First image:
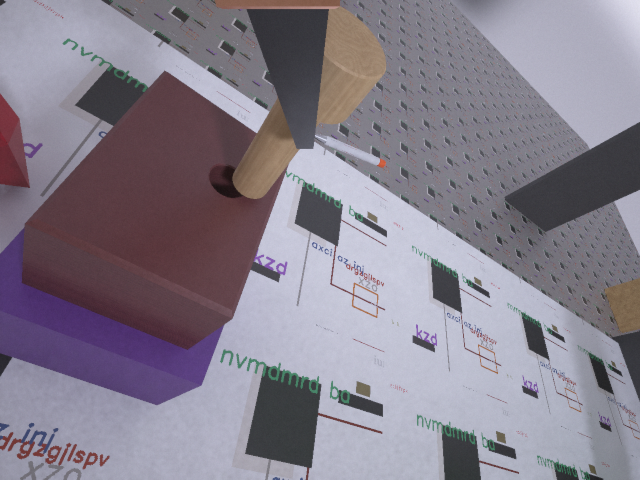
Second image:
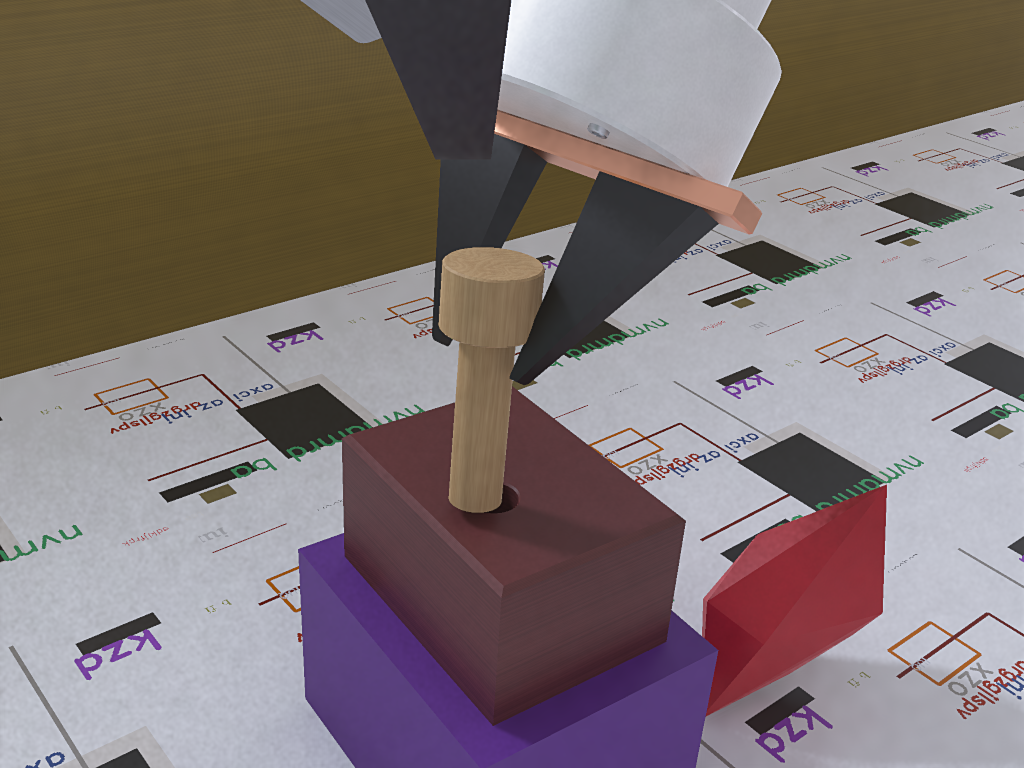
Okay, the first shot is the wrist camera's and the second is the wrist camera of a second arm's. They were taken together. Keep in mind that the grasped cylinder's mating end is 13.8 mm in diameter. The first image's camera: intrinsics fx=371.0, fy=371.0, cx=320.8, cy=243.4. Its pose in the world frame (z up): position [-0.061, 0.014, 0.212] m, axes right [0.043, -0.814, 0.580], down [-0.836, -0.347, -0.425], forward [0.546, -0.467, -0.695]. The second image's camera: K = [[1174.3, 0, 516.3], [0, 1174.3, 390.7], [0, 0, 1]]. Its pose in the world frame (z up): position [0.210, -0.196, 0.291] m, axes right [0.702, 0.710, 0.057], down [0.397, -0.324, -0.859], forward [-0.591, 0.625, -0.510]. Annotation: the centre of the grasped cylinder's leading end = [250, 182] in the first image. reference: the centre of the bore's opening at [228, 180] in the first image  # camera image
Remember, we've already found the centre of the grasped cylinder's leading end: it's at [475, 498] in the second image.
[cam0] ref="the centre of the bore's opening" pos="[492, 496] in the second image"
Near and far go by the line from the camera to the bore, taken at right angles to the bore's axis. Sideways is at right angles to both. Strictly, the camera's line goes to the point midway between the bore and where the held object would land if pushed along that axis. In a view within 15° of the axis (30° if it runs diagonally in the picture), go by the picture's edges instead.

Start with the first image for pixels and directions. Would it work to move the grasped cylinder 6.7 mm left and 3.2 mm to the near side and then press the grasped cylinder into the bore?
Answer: No. Swing the grasped cylinder's tail end 4° right and 4° to the far side, pivoting on its tip. Then make that move, and guide it straight in.
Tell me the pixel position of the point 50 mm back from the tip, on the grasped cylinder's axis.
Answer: [317, 82]
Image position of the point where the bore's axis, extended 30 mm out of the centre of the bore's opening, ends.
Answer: [267, 128]
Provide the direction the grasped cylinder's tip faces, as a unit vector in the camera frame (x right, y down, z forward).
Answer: [-0.50, 0.41, 0.76]
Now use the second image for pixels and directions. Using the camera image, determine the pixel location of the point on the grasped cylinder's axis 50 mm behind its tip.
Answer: [489, 320]
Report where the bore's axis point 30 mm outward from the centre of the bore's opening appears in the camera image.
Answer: [498, 400]
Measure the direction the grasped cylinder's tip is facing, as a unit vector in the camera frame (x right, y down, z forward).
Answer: [-0.08, 0.90, 0.42]
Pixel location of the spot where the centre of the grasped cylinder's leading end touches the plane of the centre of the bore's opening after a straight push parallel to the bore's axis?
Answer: [474, 508]
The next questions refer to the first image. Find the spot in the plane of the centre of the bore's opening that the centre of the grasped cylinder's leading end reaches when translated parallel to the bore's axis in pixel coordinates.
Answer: [246, 187]
